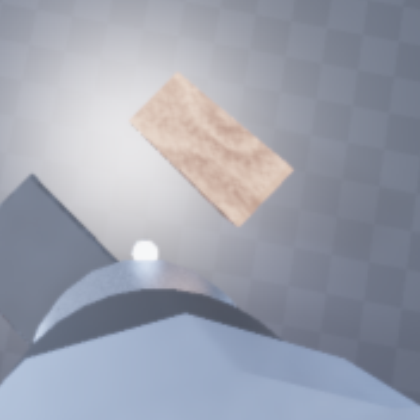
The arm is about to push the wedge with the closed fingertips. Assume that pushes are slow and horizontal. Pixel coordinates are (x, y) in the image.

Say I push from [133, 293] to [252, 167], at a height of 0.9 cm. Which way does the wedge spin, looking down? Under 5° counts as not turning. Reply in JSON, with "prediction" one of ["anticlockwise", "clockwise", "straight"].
{"prediction": "anticlockwise"}
